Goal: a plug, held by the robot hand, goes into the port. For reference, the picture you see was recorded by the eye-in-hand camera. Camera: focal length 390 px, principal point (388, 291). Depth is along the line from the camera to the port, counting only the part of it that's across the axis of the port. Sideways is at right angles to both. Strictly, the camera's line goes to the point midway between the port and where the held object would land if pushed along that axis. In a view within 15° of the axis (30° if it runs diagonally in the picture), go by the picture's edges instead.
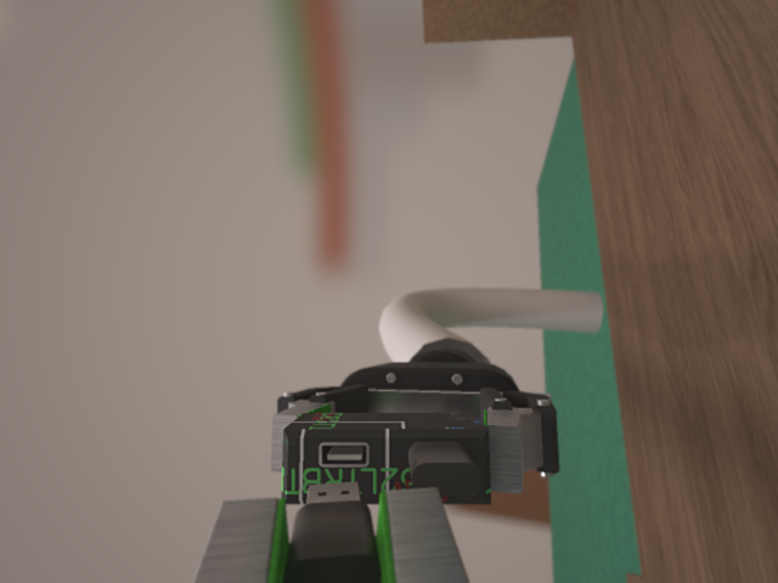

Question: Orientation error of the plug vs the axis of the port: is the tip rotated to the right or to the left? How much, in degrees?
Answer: Left, 9°
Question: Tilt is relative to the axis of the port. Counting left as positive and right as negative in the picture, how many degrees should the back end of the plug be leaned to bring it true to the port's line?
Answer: 9°
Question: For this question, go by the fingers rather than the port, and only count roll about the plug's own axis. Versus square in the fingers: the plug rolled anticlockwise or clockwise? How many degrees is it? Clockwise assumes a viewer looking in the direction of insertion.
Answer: 0°
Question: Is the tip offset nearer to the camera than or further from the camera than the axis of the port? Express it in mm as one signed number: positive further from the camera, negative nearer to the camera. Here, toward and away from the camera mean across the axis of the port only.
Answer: 4.9
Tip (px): (333, 492)
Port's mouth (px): (343, 454)
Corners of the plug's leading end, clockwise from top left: (308, 484), (358, 481), (358, 499), (308, 503)
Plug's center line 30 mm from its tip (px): (333, 572)
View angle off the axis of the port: 17°
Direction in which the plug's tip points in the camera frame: [-0.14, 0.05, 0.99]
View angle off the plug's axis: 24°
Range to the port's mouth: 12.0 cm
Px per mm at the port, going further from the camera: 3.7
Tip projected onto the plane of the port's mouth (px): (341, 473)
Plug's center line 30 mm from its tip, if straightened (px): (306, 560)
